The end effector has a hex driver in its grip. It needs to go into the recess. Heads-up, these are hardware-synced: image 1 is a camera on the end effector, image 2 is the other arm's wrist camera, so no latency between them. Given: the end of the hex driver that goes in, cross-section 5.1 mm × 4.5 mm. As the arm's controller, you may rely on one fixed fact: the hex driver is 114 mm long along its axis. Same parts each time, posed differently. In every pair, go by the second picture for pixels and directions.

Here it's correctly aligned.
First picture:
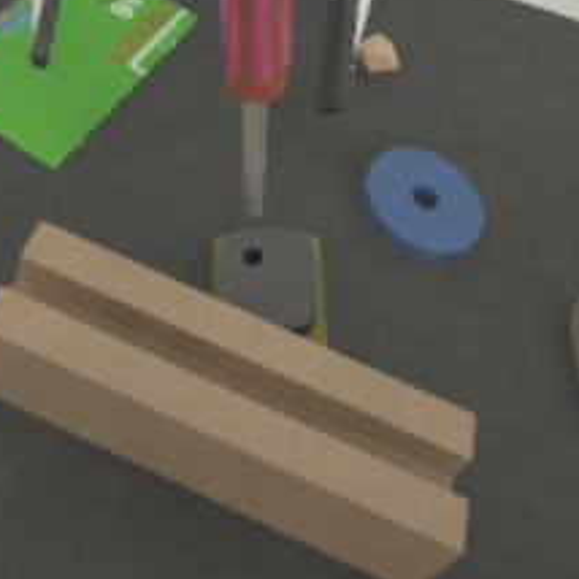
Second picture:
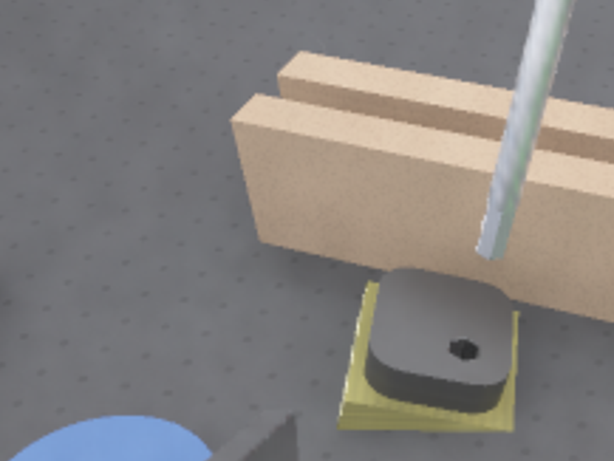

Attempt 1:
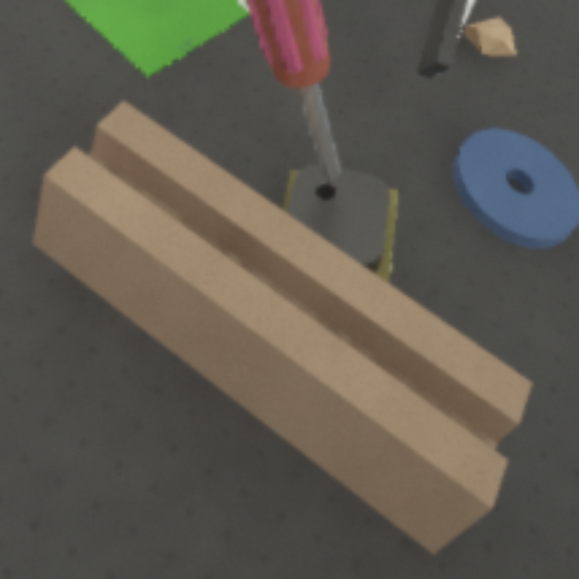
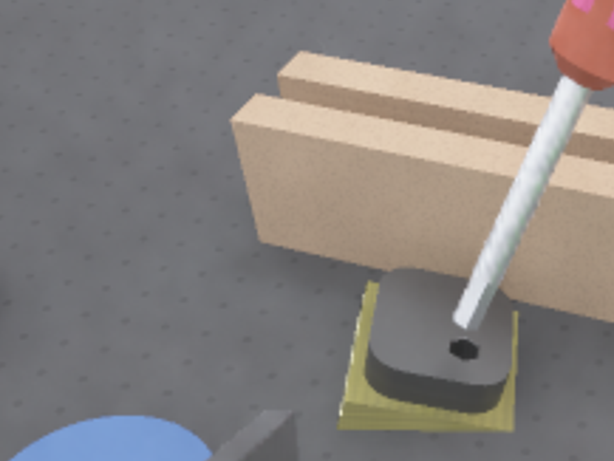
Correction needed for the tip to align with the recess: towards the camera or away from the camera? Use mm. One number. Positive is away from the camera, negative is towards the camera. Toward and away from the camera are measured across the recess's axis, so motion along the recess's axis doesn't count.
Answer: 1.1

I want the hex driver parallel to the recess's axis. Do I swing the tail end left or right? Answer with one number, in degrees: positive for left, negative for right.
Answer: 9.5
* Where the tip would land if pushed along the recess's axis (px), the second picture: (458, 351)

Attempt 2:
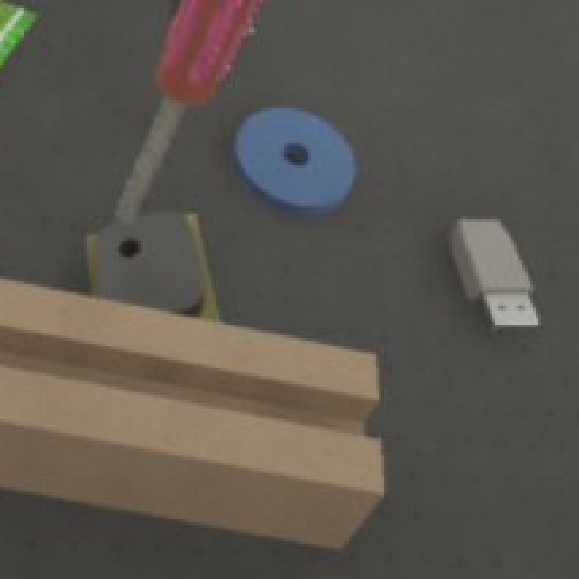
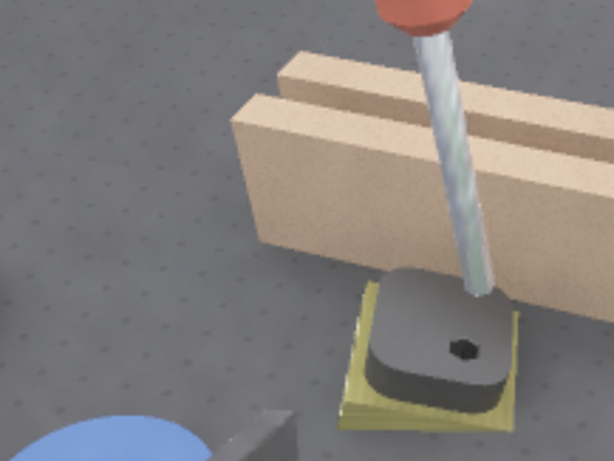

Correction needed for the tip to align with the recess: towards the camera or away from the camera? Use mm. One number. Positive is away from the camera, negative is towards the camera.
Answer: -0.1

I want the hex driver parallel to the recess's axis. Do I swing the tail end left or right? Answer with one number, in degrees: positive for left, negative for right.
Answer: -20.4
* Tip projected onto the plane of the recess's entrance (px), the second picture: (464, 348)

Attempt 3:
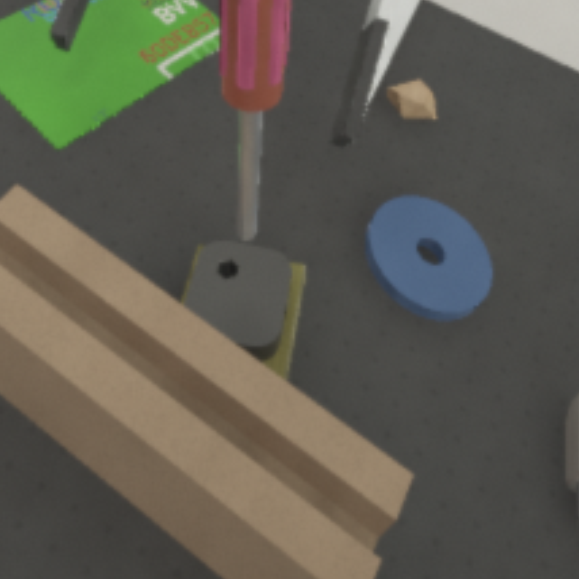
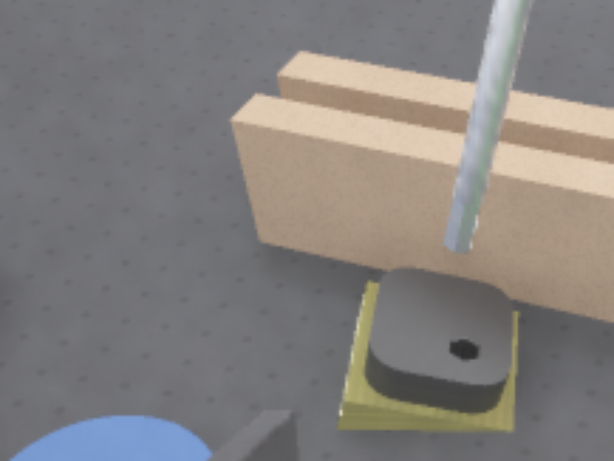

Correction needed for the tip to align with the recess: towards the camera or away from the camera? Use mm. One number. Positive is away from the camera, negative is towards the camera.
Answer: -2.1

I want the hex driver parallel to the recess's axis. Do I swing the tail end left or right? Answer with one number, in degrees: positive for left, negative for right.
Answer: 0.0
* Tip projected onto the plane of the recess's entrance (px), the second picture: (436, 333)

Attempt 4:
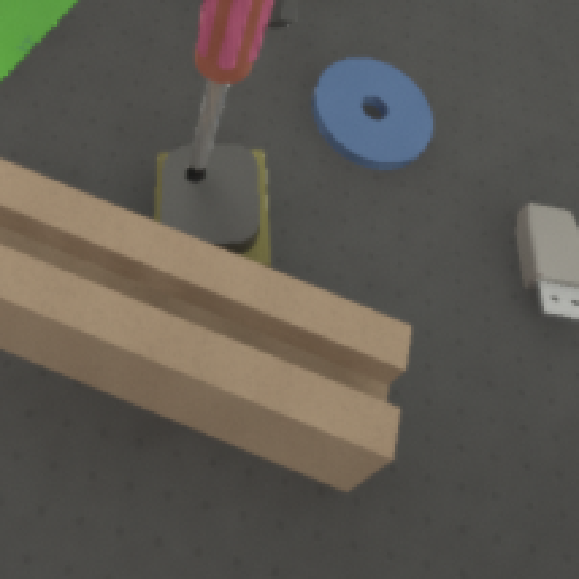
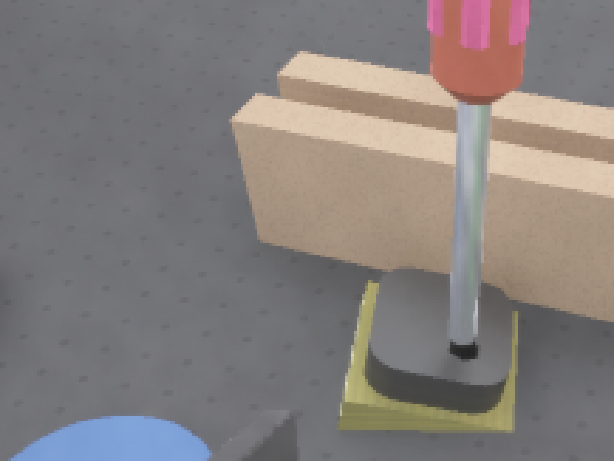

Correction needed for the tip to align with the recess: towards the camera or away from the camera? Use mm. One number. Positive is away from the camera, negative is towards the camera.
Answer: 1.4

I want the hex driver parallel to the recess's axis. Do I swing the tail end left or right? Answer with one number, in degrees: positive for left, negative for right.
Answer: -8.7
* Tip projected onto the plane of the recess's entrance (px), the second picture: (458, 352)
